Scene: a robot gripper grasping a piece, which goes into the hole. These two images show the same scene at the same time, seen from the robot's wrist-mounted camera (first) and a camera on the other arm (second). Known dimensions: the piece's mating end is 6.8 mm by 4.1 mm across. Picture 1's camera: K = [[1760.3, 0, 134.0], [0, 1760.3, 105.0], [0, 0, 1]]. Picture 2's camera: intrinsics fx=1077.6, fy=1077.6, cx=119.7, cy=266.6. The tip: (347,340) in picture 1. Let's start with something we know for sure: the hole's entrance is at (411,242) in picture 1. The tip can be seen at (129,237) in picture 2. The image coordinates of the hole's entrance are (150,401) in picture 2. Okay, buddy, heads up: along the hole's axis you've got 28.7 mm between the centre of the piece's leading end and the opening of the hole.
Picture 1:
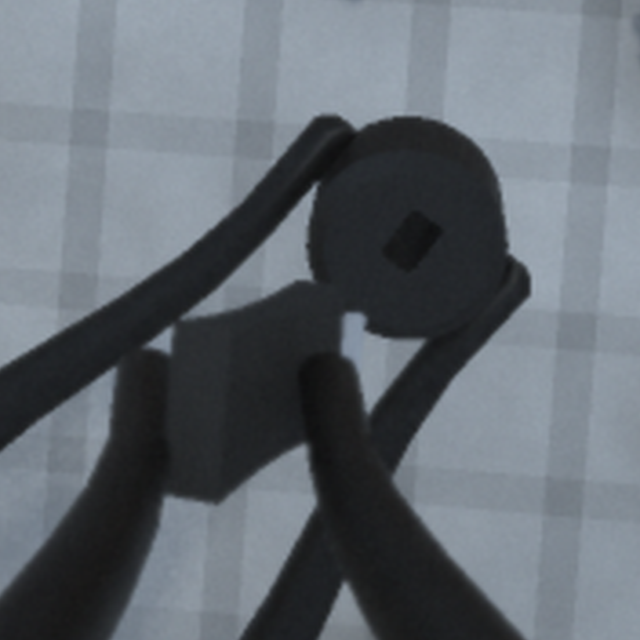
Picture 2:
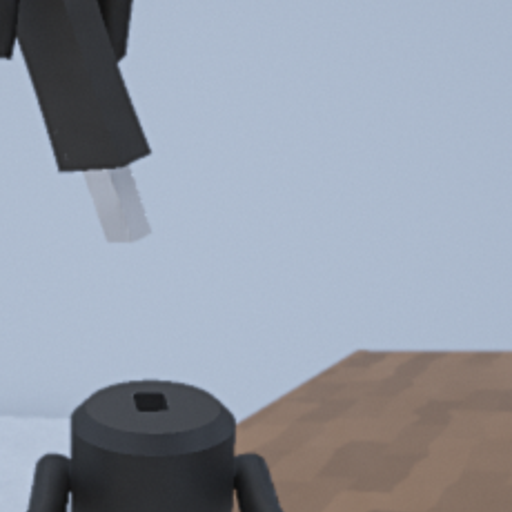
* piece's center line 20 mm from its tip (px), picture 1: (292,366)
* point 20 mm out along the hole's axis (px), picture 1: (410,293)
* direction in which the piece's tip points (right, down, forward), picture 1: [0.40, -0.01, 0.92]
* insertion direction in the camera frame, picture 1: [0.16, -0.23, 0.96]
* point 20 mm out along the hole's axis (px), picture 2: (151,281)
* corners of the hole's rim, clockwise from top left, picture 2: (132,392), (163,391), (169,410), (137,411)
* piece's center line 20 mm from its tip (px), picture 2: (85,107)
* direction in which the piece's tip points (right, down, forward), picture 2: [0.32, 0.91, 0.26]
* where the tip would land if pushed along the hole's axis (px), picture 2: (128,418)
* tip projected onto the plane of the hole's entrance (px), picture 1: (356,263)

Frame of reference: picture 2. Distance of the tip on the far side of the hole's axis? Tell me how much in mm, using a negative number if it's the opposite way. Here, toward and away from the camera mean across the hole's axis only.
-6.9

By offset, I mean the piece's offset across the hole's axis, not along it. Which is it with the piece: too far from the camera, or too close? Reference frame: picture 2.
Too close to the camera, 6.9 mm.

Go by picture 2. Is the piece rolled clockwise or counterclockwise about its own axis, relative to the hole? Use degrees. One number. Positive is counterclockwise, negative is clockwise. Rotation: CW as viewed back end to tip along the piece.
32.7

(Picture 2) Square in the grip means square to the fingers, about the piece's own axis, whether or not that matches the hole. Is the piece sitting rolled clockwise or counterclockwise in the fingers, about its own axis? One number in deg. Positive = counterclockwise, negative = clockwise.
-2.8

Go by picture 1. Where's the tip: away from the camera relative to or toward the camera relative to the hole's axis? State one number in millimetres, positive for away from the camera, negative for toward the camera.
3.5

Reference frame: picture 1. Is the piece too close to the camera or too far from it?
Too far

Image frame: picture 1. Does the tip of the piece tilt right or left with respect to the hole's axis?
right

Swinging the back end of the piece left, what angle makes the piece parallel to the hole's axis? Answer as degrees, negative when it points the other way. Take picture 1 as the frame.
-14.9
